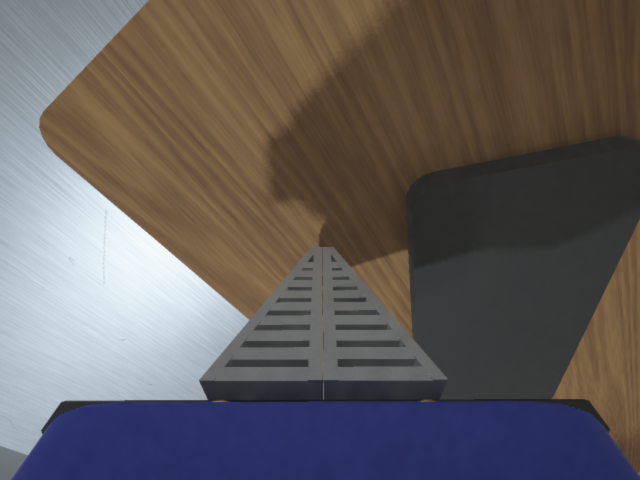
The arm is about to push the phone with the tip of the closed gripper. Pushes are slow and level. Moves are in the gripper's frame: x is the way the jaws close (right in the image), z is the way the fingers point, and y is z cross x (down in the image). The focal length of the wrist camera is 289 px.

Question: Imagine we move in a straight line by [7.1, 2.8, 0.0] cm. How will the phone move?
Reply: It slides, and turns clockwise by about 10° (seen from above).

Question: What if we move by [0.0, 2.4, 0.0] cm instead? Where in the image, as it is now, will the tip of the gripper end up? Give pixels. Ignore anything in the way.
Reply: [322, 312]

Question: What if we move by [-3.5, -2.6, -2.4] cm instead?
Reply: [172, 248]
